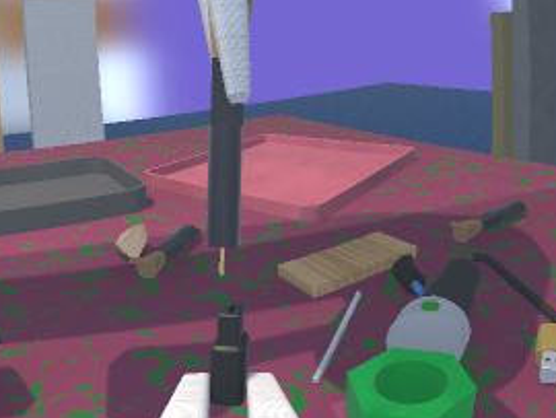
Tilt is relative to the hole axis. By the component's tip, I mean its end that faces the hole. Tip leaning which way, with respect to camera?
Toward the camera.
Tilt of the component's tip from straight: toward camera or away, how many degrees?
Toward, 5°
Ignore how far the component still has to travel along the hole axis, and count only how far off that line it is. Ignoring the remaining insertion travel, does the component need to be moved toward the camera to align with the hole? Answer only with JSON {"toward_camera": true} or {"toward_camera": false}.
{"toward_camera": false}
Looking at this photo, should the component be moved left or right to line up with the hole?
It should be moved right.
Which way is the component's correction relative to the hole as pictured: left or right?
Right
